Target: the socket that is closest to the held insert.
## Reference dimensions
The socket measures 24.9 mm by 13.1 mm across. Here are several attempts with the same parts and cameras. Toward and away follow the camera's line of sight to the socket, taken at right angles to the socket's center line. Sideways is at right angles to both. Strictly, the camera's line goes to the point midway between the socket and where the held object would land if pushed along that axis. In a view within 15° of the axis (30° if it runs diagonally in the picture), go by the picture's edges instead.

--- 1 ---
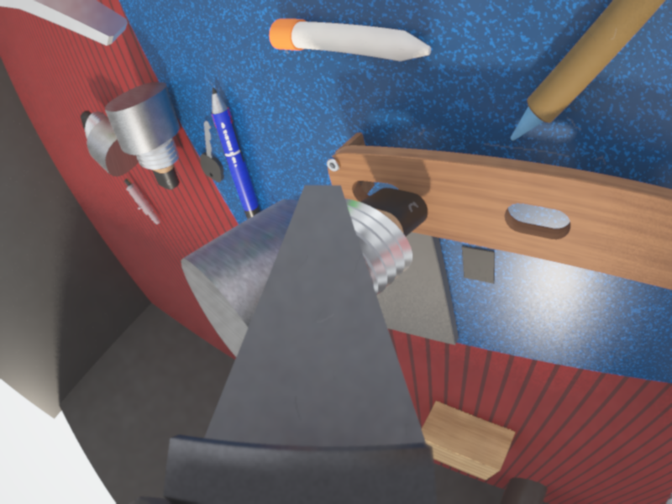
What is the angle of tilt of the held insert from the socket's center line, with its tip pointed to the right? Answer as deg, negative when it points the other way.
13
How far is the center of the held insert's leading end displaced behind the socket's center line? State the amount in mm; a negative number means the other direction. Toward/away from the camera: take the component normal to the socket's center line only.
-9.7
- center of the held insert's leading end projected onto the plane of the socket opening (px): [407, 197]

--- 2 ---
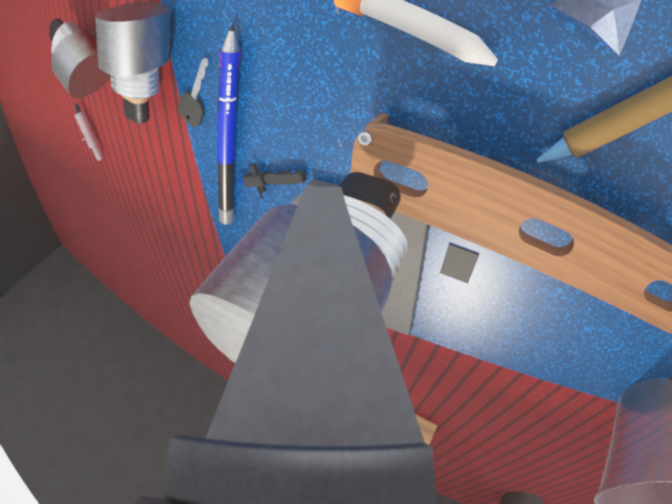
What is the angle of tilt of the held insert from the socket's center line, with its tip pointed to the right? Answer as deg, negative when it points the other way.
-5
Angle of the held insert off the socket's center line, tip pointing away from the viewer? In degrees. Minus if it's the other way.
-2
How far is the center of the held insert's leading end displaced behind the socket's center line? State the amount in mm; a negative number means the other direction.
3.8
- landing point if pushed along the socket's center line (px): [384, 175]

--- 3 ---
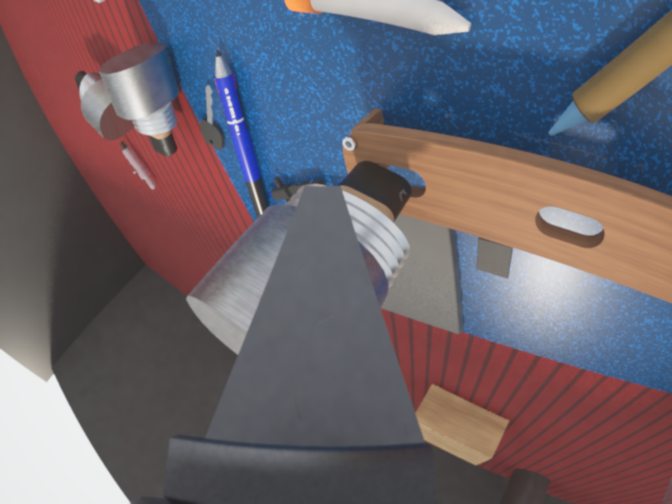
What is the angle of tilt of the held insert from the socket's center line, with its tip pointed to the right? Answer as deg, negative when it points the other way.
-3
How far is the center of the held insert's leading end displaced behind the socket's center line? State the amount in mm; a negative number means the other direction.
3.4
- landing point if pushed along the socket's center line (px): [384, 178]

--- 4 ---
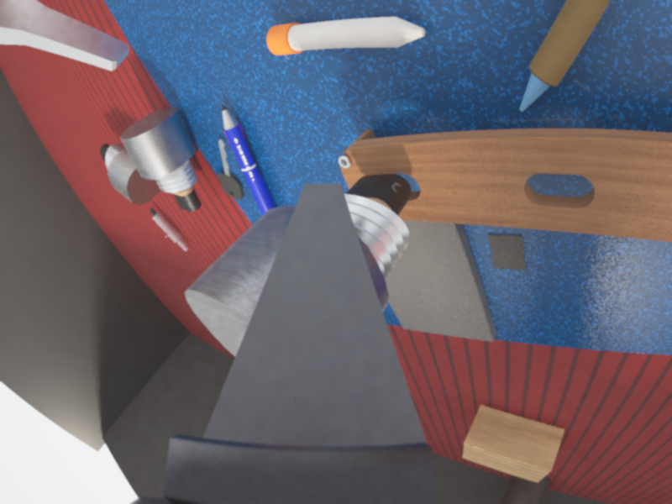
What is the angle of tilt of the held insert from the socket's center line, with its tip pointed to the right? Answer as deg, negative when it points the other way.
1
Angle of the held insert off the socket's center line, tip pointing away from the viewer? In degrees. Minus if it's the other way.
1
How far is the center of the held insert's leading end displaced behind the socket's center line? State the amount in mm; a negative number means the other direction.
-2.4
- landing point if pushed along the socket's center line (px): [390, 180]

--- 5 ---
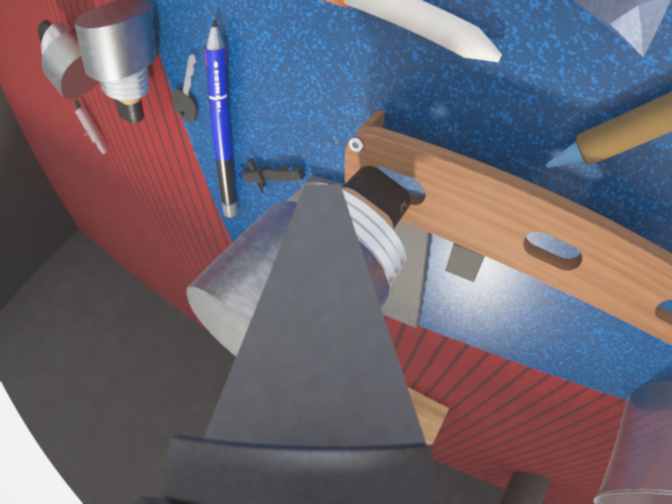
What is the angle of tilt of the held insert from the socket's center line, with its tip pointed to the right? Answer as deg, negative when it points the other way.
2
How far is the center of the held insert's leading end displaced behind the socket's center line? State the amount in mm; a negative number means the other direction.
2.4
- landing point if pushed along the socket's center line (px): [386, 184]

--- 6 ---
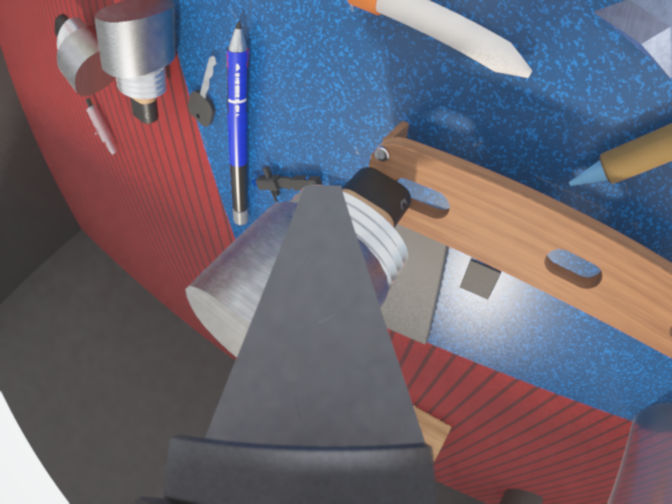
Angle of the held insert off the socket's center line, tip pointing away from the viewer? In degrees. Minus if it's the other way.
-2
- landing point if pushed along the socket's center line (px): [386, 185]

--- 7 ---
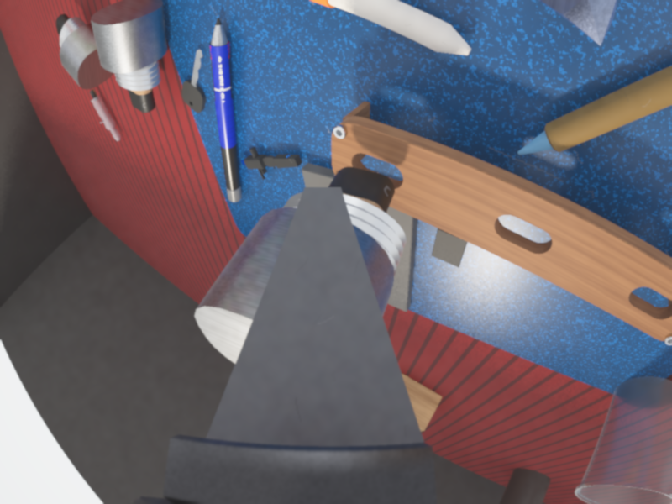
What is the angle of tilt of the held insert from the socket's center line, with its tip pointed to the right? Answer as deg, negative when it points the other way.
-9
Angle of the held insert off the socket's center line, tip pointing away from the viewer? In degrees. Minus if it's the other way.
7
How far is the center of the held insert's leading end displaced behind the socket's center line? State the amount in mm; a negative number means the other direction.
-2.1
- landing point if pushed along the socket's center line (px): [378, 168]

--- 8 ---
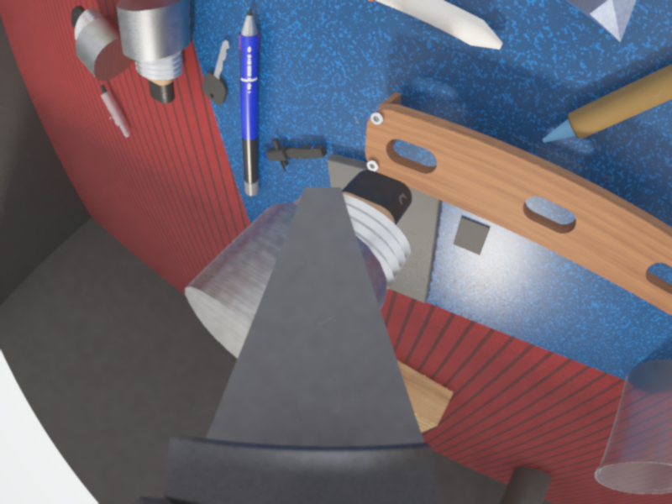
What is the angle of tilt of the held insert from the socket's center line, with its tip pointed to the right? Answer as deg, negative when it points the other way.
0
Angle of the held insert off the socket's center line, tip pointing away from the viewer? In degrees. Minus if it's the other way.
0
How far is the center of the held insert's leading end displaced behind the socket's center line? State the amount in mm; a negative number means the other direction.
0.0
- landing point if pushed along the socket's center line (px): [410, 156]
